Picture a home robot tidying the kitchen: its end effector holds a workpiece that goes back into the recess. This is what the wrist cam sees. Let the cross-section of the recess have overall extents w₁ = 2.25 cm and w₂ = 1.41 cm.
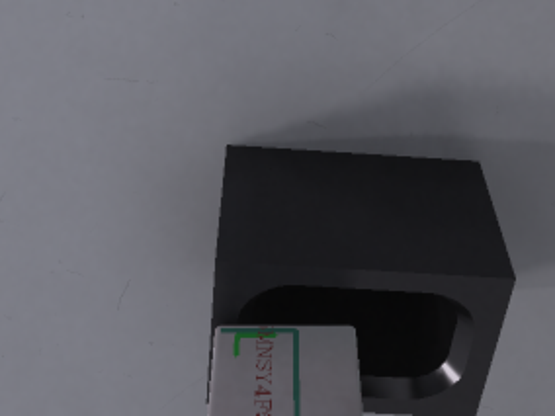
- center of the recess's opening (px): (353, 344)
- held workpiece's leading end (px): (285, 342)
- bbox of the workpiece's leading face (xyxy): [220, 324, 349, 359]

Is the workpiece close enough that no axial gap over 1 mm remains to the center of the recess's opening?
yes
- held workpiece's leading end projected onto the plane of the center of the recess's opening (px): (285, 340)
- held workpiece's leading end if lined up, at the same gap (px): (353, 346)
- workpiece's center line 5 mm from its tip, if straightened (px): (285, 384)

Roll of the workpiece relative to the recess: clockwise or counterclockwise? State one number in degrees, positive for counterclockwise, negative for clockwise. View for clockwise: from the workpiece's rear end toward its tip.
4.7

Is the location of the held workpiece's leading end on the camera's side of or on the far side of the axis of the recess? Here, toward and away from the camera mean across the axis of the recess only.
camera's side

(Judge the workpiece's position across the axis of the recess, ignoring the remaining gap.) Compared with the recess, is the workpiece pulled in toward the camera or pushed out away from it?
Pulled in
